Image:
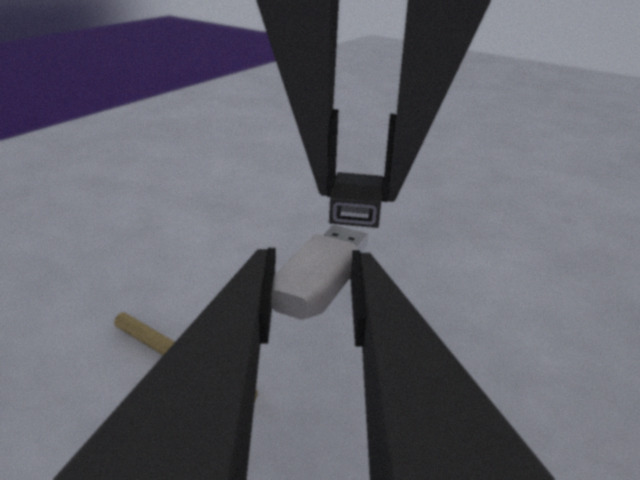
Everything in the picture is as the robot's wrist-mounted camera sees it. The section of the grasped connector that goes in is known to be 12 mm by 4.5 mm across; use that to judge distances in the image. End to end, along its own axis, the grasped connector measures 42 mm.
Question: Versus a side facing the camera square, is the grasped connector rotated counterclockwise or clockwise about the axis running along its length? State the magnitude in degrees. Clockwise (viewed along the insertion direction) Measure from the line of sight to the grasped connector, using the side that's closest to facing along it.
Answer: Counterclockwise, 32°
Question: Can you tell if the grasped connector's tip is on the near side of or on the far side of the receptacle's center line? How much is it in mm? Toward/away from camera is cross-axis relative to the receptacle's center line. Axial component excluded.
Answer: Near side, 5.1 mm
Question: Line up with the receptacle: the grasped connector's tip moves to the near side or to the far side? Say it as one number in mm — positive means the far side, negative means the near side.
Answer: +5.1
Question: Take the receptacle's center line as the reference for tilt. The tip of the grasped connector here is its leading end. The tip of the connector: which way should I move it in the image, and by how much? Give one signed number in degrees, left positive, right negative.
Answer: 17°
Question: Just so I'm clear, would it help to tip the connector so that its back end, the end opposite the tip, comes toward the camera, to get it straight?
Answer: Yes
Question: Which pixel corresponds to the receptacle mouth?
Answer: [354, 213]
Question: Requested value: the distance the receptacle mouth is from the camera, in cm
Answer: 22.8 cm
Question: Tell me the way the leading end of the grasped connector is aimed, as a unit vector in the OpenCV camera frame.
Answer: [0.42, -0.43, 0.80]
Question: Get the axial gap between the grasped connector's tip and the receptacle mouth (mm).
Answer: 25.0 mm
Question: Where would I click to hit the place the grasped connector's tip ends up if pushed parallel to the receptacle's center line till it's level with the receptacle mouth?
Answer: [356, 200]
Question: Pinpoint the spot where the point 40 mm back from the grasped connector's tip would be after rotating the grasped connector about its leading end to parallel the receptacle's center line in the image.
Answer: [336, 308]
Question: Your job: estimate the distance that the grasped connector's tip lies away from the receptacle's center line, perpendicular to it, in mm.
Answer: 5.1 mm
